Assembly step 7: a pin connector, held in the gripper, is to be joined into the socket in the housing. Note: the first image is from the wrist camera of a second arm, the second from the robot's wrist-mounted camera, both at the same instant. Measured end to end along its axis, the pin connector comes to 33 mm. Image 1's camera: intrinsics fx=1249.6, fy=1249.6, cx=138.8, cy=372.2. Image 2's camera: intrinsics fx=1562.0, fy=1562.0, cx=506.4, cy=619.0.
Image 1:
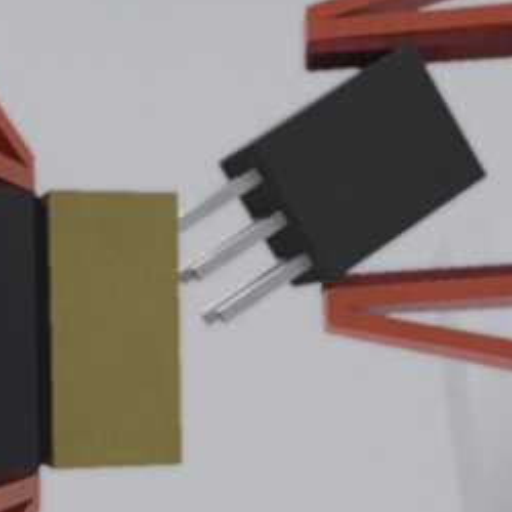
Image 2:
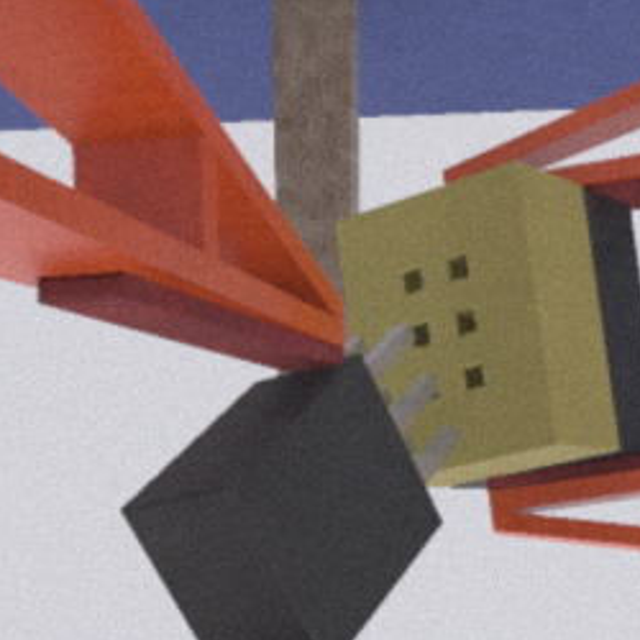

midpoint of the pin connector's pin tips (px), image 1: (187, 276)
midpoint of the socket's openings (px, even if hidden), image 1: (150, 331)
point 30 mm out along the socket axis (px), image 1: (419, 328)
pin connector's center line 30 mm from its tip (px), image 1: (408, 130)
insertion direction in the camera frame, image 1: [-0.97, 0.02, -0.26]
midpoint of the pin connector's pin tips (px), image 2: (406, 389)
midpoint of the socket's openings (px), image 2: (441, 328)
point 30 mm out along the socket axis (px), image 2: (221, 286)
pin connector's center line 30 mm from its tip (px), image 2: (242, 572)
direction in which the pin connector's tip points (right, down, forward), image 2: [0.37, -0.57, 0.74]
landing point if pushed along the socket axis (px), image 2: (434, 393)
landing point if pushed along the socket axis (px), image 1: (145, 276)
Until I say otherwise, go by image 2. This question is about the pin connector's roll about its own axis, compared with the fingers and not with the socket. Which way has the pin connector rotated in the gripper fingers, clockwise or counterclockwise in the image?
Counterclockwise
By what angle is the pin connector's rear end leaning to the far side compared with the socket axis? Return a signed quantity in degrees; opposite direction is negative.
-11.9
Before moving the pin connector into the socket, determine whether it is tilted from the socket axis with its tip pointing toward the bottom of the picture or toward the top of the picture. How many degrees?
up, 30.0 deg
